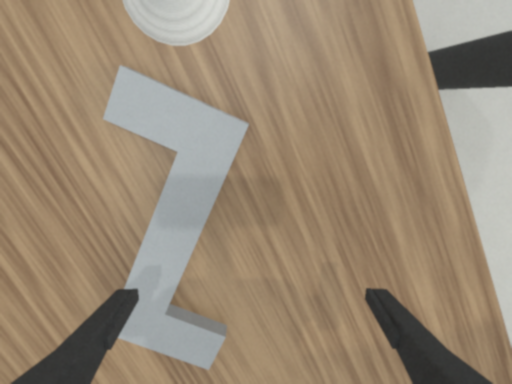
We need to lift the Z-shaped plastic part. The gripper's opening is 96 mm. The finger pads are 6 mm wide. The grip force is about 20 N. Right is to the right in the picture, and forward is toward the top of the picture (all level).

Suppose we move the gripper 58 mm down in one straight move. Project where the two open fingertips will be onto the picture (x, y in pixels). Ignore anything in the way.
[171, 236] and [332, 236]

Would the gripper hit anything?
Yes.
